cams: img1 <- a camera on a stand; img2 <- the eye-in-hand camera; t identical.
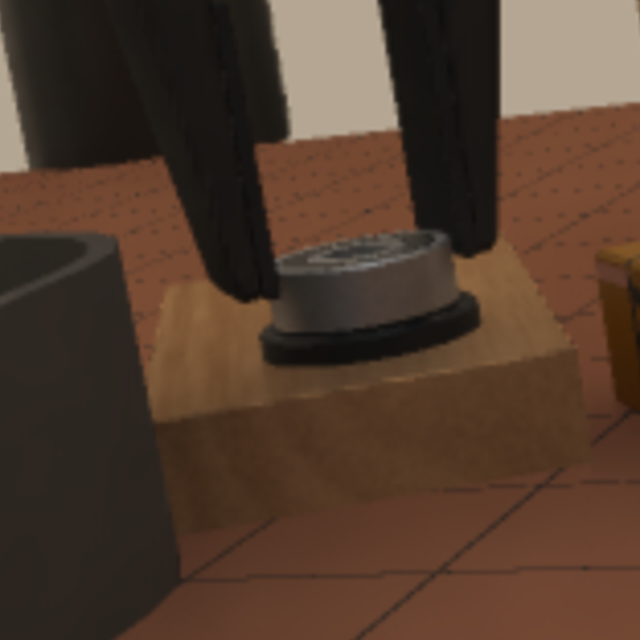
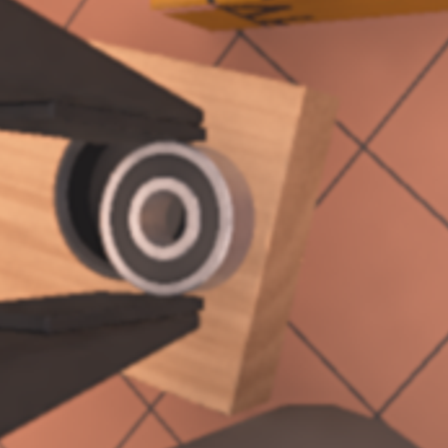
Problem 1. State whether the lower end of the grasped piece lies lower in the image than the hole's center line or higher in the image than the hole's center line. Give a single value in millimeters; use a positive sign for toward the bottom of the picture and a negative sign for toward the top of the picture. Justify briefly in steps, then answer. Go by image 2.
Leading end at (189, 218), hole at (120, 194)
Gap along the axis ≈ 2.7 mm
Pushed straight in, it lands at (201, 218)
Its miss has a component of 22.3 px toward the bottom of the picture
Scale that way ≈ 7.84 px/mm
Offset = 22.3 / 7.84 = 2.8 mm
Final answer: 2.8
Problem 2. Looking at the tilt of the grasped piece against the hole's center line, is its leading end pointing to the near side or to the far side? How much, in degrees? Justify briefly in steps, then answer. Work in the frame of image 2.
If it were straight, the grasped piece would be seen about 32° from end-on
It's seen about 32° from end-on
Its rear end leans 32 - 32 = 0°
Final answer: 0 deg
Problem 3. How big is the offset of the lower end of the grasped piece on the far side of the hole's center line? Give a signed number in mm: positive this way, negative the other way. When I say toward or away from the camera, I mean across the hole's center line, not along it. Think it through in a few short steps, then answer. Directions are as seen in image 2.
Image 2: leading end at (189, 218), hole at (120, 194)
Image 1: leading end at (366, 309), hole at (368, 313)
Let g be the gap along the axis, d the offset away from image 2's camera, and s the offset downward in image 2
s ≈ 2.8 mm
In image 2 it looks -8.4 mm out along the axis: 0.58 g + 0.81 d - 0.02 s = -8.4
In image 1 it looks 0.4 mm out along the axis: 0.98 g + 0.18 d - 0.04 s = 0.4
Solving: g = 2.8 mm, d = -12.3 mm
Final answer: -12.3
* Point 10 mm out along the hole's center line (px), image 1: (351, 218)
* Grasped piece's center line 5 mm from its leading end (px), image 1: (358, 259)
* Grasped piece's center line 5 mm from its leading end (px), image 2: (166, 218)
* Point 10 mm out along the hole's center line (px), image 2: (71, 191)
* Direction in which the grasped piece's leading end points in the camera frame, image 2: [0.43, 0.01, 0.90]
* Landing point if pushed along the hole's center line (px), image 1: (371, 337)
